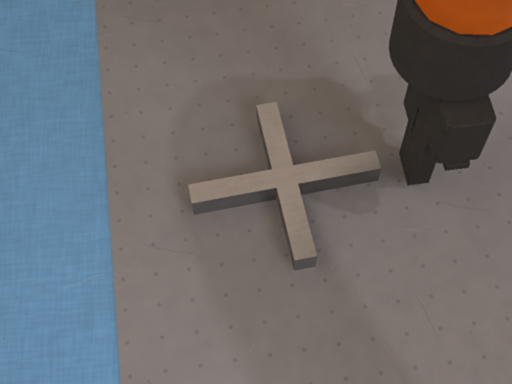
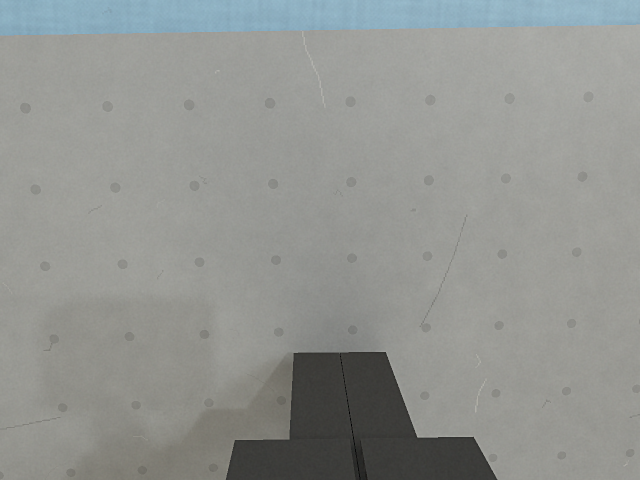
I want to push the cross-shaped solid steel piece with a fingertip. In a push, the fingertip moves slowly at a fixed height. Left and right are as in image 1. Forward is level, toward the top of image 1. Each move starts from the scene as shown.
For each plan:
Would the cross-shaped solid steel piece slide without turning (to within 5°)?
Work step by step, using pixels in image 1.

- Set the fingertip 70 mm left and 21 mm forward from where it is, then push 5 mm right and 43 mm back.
Center of mass: (284, 182)
Path: (315, 146) to (324, 197)
Looking along the push, its line passes 27 mm left of the center of mass.
Pushing on the left turns it clockwise.
Answer: No.

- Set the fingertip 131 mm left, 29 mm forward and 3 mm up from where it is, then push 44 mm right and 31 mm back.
Center of mass: (284, 182)
Path: (232, 135) to (292, 170)
Looking along the push, its line passes 11 mm left of the center of mass.
Pushing on the left turns it clockwise.
Answer: No.

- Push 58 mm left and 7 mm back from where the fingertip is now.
Center of mass: (284, 182)
Path: (413, 169) to (333, 178)
The line of the push goes through the center of mass.
That leaves almost no lever to turn it.
Answer: Yes.

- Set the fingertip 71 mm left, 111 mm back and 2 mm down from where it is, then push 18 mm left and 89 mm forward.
Center of mass: (284, 182)
Path: (321, 316) to (291, 197)
Looking along the push, its line passes 2 mm right of the center of mass.
That leaves almost no lever to turn it.
Answer: Yes.

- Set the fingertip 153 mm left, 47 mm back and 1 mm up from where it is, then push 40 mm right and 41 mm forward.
Center of mass: (284, 182)
Path: (199, 228) to (256, 177)
Looking along the push, its line passes 18 mm left of the center of mass.
Pushing on the left turns it clockwise.
Answer: No.
